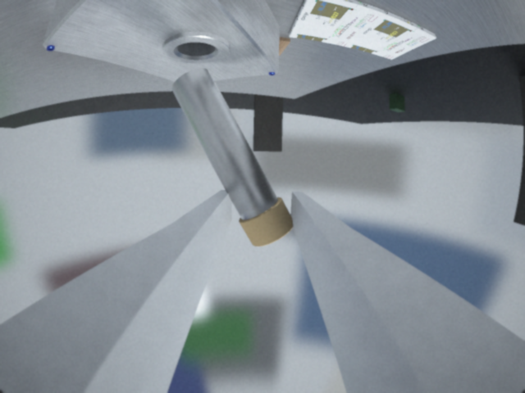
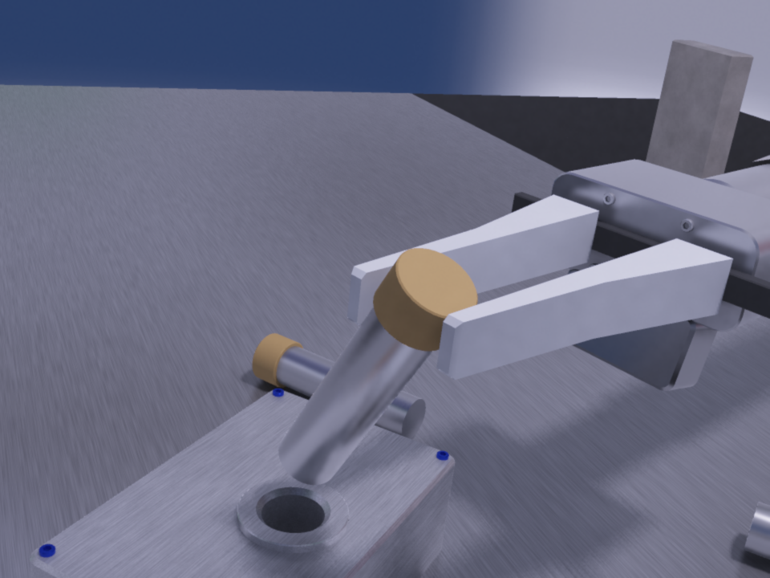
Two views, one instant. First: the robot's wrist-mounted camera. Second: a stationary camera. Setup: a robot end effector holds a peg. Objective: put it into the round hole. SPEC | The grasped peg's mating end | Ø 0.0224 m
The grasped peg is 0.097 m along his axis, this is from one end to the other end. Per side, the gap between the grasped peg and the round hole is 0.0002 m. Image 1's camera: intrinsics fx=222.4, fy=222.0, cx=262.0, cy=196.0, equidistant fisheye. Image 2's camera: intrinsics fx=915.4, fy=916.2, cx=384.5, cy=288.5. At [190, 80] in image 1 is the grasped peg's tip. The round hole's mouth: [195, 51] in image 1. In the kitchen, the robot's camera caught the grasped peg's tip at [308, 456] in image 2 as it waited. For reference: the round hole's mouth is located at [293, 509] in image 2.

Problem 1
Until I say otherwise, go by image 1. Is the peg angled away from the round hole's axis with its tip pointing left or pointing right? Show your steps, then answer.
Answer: Tip at [190, 80]
50 mm back along its center line: [231, 157]
If it were straight, that would be at [188, 169]
The difference has a component of 42.3 px right
At about 1.85 px/mm, that's 42.3 / 1.85 = 22.9 mm
Its tail end leans asin(22.9 / 50) = 27° that way, so its tip points left
Final answer: Left

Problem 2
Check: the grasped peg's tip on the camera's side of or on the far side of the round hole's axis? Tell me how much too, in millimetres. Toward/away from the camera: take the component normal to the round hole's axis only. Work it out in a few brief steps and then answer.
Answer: Image 1: tip at [190, 80], round hole at [195, 51]
Image 2: tip at [308, 456], round hole at [293, 509]
Let g be the gap along the axis, d the offset away from image 1's camera, and s the offset to the right in image 1
s ≈ -1.8 mm
In image 1 it looks 16.4 mm out along the axis: 0.91 g + 0.42 d = 16.4
In image 2 it looks 3.6 mm across the axis (right is positive): -0.93 d + 0.37 s = 3.6
Solving: g = 20.1 mm, d = -4.6 mm
Final answer: 4.6 mm to the camera's side

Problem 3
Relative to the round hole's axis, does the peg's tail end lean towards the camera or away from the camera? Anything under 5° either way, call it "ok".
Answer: Towards
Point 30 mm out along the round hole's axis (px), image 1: [192, 98]
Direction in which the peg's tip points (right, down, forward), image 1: [-0.47, -0.87, -0.17]
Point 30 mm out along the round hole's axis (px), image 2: [299, 437]
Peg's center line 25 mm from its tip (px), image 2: [336, 418]
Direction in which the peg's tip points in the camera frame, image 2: [-0.44, 0.63, 0.64]
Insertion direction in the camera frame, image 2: [-0.11, 0.92, 0.39]
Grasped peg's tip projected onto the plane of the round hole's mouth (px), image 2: [304, 504]
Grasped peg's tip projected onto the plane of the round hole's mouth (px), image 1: [193, 48]
